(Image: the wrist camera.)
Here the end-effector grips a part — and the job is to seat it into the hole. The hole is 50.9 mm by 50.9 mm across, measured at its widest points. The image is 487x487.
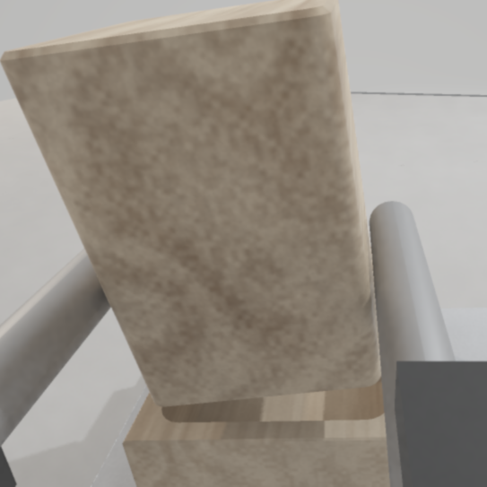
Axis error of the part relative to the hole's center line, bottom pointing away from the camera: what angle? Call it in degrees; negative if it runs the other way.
1

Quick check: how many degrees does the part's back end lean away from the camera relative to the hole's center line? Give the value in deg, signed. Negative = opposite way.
-1

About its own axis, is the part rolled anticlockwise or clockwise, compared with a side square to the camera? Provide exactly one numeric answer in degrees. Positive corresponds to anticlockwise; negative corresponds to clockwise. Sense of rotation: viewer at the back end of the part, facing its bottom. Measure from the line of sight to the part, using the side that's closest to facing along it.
-16

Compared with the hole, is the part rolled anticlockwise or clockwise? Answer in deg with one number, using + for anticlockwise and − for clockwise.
1

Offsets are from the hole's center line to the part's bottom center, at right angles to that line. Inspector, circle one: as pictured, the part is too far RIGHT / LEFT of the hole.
Left

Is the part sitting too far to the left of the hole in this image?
Yes

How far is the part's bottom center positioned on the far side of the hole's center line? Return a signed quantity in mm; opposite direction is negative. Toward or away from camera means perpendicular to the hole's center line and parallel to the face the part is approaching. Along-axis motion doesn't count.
-5.9

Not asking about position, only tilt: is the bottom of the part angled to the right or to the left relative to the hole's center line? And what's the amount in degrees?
6° right

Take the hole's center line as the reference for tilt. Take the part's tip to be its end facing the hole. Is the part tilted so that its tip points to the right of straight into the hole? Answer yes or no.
yes
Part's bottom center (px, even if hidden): [280, 322]
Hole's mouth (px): [287, 342]
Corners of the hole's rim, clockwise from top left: [217, 290], [381, 286], [391, 419], [153, 423]
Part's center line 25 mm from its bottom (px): [257, 232]
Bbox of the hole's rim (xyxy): [153, 286, 391, 423]
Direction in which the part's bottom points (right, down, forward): [0.13, 0.88, 0.46]
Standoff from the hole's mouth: 11.0 mm
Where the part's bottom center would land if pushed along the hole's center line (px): [284, 358]
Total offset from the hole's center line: 6.0 mm
